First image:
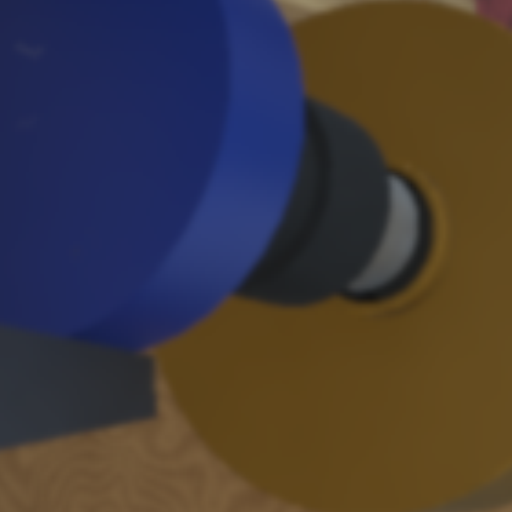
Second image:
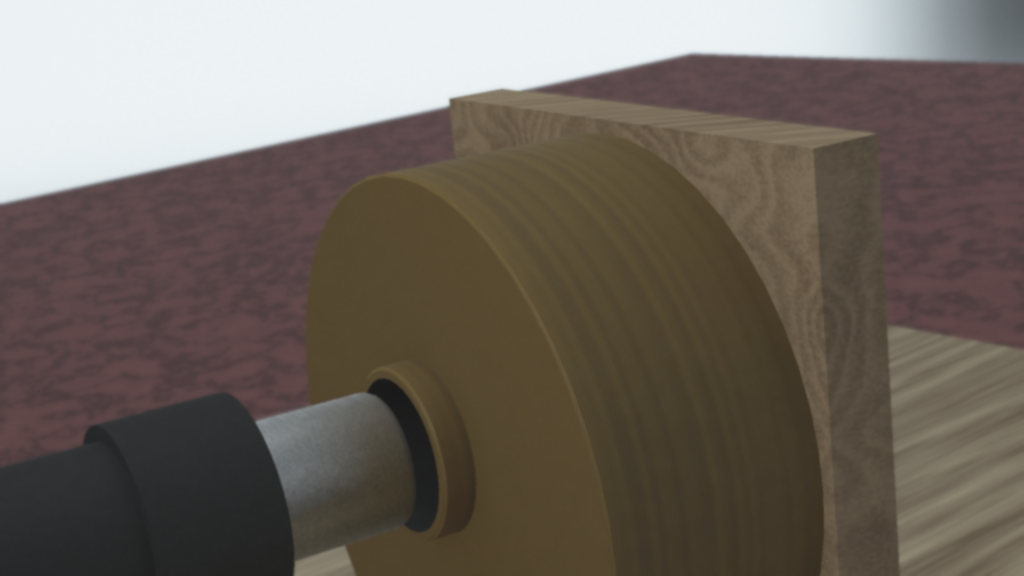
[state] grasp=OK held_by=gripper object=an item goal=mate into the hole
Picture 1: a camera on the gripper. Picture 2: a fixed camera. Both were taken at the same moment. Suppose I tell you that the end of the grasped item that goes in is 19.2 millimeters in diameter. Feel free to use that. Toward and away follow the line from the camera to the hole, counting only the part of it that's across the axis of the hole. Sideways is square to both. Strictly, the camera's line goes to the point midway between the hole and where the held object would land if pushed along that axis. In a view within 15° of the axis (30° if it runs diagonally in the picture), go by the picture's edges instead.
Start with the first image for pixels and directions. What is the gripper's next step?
It's lined up and straight, so slide it straight in.
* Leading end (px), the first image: (363, 229)
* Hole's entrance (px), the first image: (369, 234)
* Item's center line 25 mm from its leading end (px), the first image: (281, 199)
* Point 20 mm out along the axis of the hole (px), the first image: (306, 211)
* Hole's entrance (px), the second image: (399, 455)
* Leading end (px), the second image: (383, 458)
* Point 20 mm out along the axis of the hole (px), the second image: (266, 495)
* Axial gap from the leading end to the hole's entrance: 2.3 mm
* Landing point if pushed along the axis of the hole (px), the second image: (398, 454)
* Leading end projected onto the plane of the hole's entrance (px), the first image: (369, 232)
